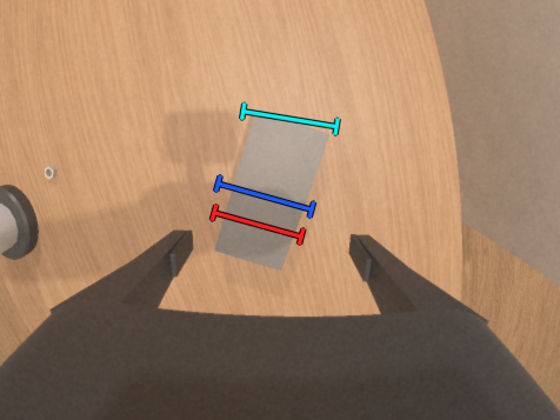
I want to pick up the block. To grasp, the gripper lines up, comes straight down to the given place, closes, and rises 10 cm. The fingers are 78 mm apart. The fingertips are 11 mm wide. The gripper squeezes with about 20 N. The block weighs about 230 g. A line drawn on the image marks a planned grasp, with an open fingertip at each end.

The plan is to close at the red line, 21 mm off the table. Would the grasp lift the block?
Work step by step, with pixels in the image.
Open fingertips: (214, 212) and (301, 236)
Way in: clear.
The fingers overlap it by 15 mm from their tips.
Width at the pads: 58 mm
Once gripped, the pads press on it head-on.
Weight: about 230 g
Center of mass: (269, 190), 31 mm horizontally from the middle of where it's gripped
The pads can hold that.
Answer: Yes
